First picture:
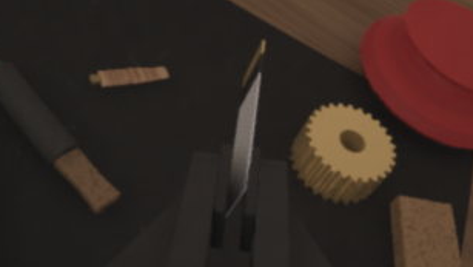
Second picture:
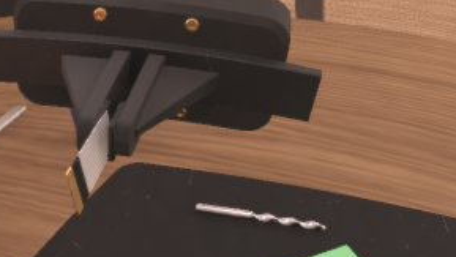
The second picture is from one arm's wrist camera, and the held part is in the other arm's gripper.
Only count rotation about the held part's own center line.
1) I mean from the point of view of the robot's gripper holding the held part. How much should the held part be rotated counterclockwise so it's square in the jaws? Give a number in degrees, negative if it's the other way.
+15
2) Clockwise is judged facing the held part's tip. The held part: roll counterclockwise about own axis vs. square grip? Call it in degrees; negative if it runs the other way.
+15
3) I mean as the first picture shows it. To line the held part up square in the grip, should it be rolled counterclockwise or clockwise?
Counterclockwise
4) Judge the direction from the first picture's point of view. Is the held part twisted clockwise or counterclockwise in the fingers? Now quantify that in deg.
15° clockwise
